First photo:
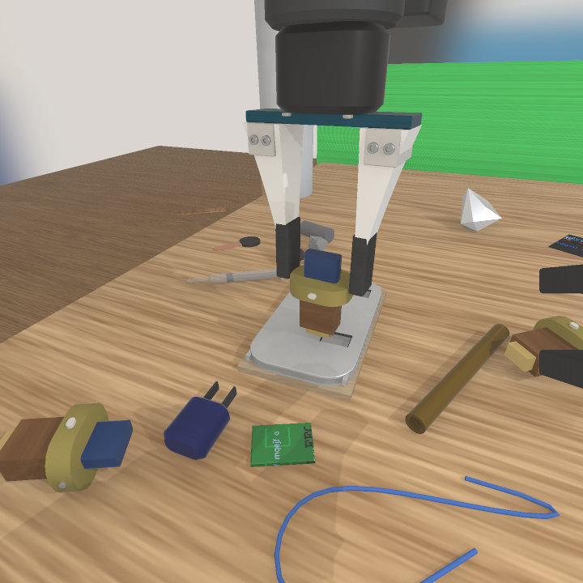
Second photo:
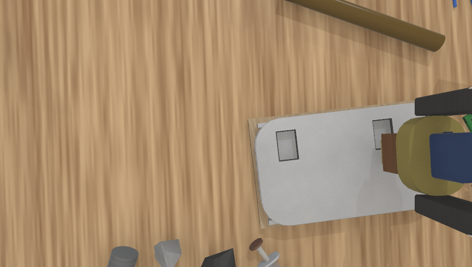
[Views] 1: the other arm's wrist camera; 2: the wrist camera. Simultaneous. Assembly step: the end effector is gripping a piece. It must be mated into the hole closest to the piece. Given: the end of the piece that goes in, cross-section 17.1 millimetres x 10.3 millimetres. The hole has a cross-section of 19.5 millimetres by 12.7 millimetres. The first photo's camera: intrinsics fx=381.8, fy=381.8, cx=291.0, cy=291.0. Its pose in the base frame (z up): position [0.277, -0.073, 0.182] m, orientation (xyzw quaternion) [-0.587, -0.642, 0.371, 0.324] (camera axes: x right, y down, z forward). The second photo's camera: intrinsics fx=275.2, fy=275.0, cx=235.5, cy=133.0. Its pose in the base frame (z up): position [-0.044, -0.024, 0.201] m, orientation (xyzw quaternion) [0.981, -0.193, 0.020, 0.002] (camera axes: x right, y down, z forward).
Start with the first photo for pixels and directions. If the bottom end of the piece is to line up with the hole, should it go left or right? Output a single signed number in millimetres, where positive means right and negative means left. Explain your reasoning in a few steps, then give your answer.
Tip at (319, 331), hole at (336, 338)
Gap along the axis ≈ 2.6 mm
Pushed straight in, it lands at (319, 334)
Its miss has a component of 16.4 px left
Scale that way ≈ 1.4 px/mm
Offset = 16.4 / 1.4 = 11.7 mm
Answer: 11.7

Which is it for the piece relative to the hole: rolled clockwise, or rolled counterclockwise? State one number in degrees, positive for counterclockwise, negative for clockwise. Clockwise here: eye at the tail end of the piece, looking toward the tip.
-4

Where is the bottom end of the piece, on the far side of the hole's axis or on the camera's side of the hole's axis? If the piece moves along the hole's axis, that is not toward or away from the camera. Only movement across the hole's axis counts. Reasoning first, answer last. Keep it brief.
The first photo: tip at (319, 331), hole at (336, 338)
The second photo: tip at (388, 151), hole at (383, 134)
Let g be the gap along the axis, d the offset away from the first photo's camera, and s the offset to the right in the first photo
s ≈ -11.7 mm
In the first photo it looks 3.8 mm out along the axis: 0.79 g + 0.61 d + 0.02 s = 3.8
In the second photo it looks 2.6 mm out along the axis: 0.51 g - 0.8 d - 0.32 s = 2.6
Solving: g = 2.7 mm, d = 3.1 mm
Answer: far side

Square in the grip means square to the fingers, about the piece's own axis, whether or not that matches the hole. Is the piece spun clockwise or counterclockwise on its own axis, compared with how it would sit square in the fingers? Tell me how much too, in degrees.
counterclockwise, 3°

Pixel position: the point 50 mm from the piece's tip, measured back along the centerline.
(322, 270)

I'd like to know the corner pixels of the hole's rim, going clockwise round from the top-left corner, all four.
(325, 330), (351, 336), (347, 346), (320, 340)

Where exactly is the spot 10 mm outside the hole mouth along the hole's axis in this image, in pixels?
(336, 326)

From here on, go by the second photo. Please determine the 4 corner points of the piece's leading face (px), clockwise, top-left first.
(380, 140), (394, 139), (395, 162), (381, 163)

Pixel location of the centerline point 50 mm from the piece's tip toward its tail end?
(446, 156)

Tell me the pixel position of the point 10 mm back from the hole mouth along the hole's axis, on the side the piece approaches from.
(392, 134)

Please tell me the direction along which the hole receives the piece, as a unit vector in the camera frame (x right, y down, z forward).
[-0.04, 0.00, 1.00]

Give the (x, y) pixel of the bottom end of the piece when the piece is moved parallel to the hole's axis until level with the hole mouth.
(385, 151)
